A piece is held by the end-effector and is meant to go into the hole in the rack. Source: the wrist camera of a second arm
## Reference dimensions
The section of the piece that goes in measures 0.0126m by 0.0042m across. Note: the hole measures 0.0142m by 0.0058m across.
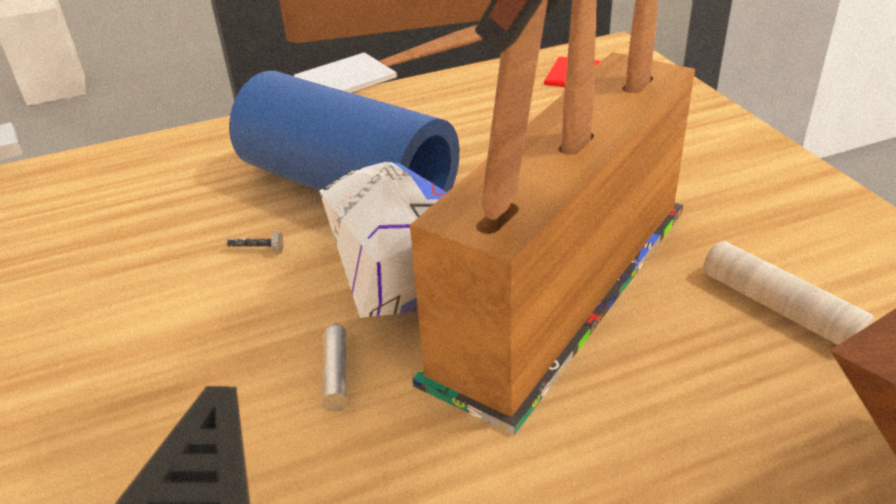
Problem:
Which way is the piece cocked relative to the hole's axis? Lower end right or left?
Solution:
left
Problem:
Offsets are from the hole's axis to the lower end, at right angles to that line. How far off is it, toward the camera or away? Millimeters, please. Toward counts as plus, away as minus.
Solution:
+2.2 mm
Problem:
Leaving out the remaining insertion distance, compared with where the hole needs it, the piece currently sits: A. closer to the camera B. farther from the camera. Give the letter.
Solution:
A
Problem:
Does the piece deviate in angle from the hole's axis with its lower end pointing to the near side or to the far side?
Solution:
near side
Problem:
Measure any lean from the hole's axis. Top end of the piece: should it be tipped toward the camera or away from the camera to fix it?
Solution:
toward
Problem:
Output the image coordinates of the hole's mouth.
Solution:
(497, 217)
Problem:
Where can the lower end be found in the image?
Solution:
(497, 212)
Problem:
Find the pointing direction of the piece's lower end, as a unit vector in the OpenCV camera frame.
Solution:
[-0.09, 0.81, 0.58]
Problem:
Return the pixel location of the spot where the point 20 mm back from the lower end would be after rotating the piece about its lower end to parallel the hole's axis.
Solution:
(496, 136)
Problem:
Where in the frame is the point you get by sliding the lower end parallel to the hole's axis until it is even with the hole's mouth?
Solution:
(497, 223)
